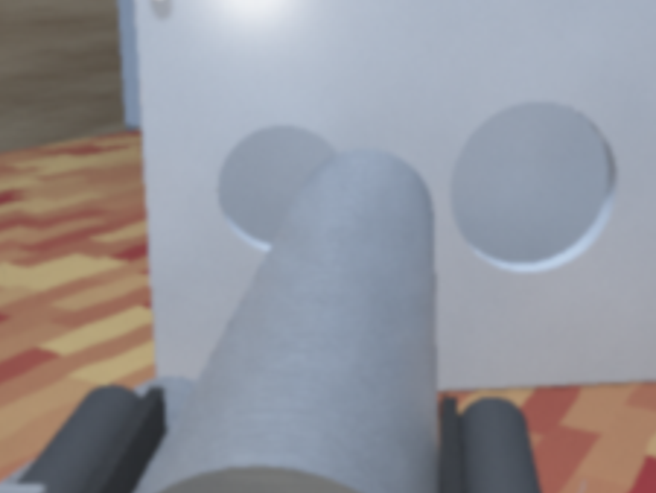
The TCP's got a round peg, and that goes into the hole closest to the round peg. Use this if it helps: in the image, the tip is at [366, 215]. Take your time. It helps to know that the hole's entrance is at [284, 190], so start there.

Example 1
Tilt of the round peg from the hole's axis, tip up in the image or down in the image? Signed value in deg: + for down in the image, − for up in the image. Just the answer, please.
-1
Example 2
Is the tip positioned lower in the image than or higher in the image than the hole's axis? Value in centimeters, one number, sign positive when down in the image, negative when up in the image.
0.25
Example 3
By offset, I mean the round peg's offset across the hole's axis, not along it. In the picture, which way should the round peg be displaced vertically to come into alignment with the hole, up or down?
Up
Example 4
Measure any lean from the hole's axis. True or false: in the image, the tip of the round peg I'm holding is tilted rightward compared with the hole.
True
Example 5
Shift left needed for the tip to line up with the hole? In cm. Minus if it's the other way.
1.77
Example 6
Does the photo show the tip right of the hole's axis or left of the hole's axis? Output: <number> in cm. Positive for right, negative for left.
1.77
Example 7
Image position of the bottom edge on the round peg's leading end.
[367, 279]
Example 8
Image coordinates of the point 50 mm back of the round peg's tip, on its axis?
[347, 290]
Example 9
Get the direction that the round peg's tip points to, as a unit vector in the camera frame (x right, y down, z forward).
[0.00, -0.31, 0.95]
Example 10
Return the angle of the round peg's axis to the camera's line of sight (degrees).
16°
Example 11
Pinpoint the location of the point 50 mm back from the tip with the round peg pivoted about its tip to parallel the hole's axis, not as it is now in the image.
[398, 283]
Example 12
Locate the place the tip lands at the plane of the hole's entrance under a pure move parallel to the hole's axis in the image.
[357, 197]
